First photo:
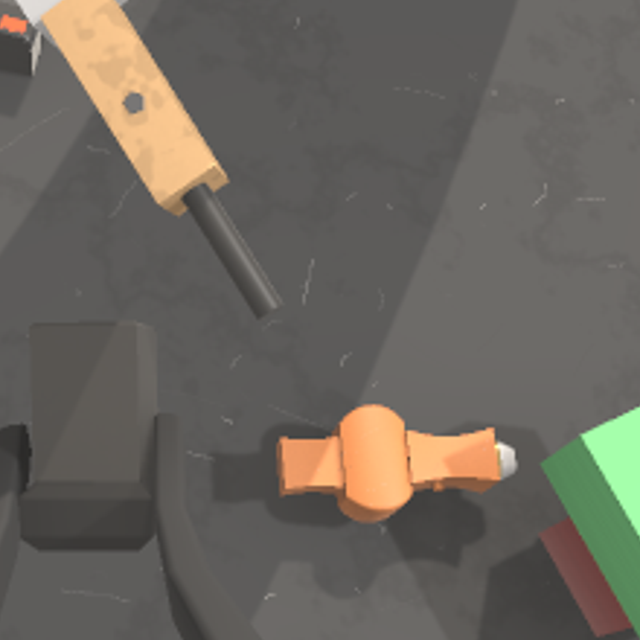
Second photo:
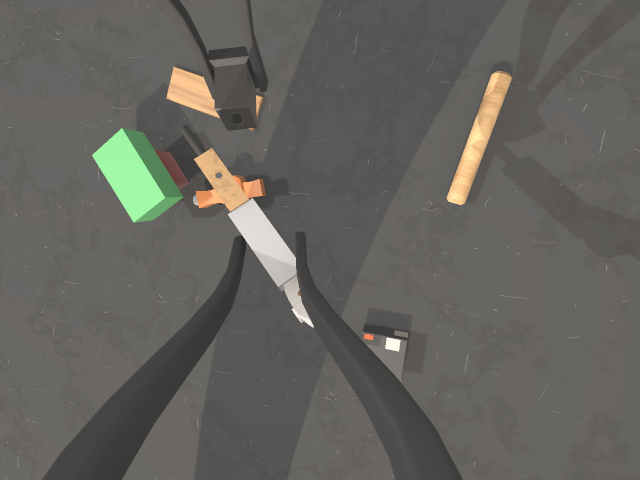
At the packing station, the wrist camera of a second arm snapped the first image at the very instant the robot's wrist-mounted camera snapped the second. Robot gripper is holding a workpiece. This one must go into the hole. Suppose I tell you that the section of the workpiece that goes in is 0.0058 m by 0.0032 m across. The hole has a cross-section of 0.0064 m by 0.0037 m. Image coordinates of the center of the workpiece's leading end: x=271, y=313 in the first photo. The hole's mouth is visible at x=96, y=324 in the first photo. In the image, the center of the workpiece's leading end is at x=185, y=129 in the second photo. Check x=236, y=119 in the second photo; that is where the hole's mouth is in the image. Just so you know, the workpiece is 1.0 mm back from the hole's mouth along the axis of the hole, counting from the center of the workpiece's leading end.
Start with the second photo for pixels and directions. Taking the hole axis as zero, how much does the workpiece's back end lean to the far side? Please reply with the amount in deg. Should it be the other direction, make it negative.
-11

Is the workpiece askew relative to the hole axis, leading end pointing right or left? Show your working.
Leading end at x=185, y=129
50 mm back along its center line: x=262, y=238
If it were straight, that would be at x=184, y=267
The difference has a component of 77.9 px right
At about 3.13 px/mm, that's 77.9 / 3.13 = 24.9 mm
Its back end leans asin(24.9 / 50) = 30° that way, so its leading end points left
So: left

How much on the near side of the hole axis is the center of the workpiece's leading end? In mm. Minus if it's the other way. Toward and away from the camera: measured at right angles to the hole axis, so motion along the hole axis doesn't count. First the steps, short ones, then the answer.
The second photo: leading end at x=185, y=129, hole at x=236, y=119
The first photo: leading end at x=271, y=313, hole at x=96, y=324
Let g be the gap along the axis, d the offset away from the second photo's camera, and s the offset to the right in the second photo
s ≈ -17.6 mm
In the second photo it looks 4.2 mm out along the axis: 0.85 g + 0.53 d + 0.04 s = 4.2
In the first photo it looks 1.1 mm out along the axis: 1.0 g - 0.04 d - 0.02 s = 1.1
Solving: g = 1.1 mm, d = 7.6 mm
So: -7.6

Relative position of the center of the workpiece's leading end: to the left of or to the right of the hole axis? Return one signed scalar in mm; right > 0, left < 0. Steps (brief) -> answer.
Leading end at x=185, y=129, hole at x=236, y=119
Gap along the axis ≈ 1.0 mm
Pushed straight in, it lands at x=185, y=127
Its miss has a component of 51.6 px left
Scale that way ≈ 2.92 px/mm
Offset = 51.6 / 2.92 = 17.7 mm
So: -17.7

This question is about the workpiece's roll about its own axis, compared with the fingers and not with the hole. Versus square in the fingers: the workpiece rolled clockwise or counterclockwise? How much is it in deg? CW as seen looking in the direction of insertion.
1° counterclockwise

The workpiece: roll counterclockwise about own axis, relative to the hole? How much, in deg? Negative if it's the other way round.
-4
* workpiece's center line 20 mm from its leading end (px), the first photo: x=173, y=157
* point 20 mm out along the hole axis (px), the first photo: x=91, y=138
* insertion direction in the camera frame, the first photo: [0.01, 1.00, 0.10]
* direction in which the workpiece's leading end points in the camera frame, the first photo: [0.53, 0.84, 0.03]
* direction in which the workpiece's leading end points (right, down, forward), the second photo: [-0.58, -0.78, 0.22]
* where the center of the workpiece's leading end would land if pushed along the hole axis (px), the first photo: x=271, y=322
